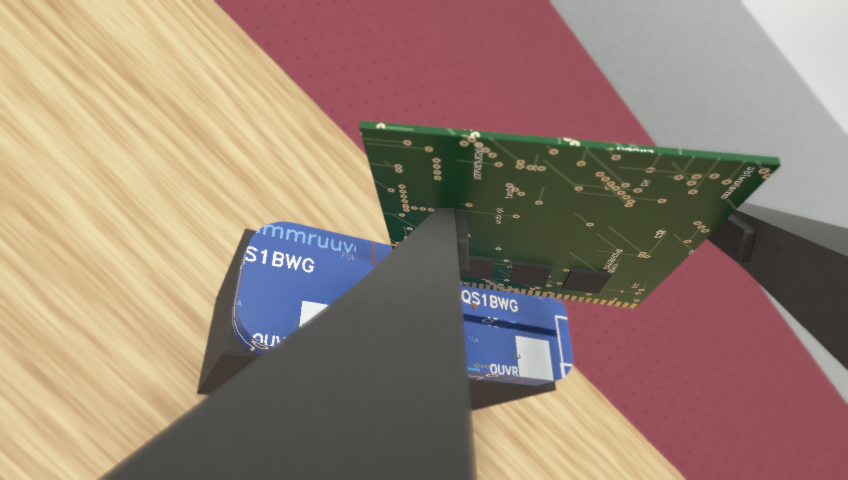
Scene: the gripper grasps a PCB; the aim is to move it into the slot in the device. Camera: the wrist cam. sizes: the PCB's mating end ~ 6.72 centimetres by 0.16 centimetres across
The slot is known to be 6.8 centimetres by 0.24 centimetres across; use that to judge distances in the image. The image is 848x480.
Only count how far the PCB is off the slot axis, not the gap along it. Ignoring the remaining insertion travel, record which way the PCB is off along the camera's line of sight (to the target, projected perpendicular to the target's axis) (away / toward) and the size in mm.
Away, 3.4 mm

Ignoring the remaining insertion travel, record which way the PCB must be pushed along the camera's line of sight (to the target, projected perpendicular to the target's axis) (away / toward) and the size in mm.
Toward, 3.4 mm

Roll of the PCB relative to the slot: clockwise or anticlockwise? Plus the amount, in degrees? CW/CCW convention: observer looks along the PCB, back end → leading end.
9.7° clockwise

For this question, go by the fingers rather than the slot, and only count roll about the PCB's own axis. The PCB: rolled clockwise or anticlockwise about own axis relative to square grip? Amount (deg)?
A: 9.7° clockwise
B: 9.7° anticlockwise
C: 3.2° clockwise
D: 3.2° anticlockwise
A

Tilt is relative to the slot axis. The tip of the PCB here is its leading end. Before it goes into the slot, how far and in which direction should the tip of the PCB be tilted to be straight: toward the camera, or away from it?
28.6° toward the camera

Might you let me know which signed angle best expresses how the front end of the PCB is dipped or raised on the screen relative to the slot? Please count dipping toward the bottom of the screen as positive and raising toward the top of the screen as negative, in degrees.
+14.9°

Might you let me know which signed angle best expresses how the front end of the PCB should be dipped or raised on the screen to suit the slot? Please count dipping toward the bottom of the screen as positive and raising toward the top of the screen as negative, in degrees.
-14.9°
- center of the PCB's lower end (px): (514, 290)
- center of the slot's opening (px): (474, 318)
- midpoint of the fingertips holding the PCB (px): (576, 215)
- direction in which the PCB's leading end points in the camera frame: [0.07, 0.45, 0.89]
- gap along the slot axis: 18.1 mm
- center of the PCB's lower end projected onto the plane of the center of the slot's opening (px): (479, 309)
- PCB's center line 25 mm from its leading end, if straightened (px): (576, 257)
